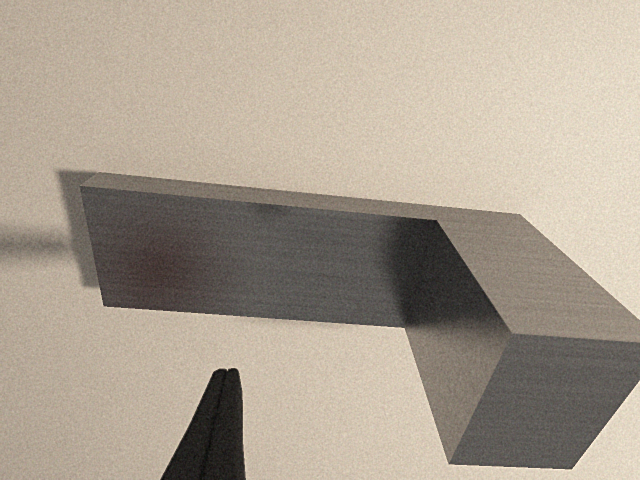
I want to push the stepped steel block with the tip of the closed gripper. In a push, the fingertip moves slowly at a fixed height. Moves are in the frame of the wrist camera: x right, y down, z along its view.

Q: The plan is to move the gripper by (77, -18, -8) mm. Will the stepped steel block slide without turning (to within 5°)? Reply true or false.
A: false

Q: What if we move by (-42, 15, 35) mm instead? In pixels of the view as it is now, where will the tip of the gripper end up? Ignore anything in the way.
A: (122, 385)
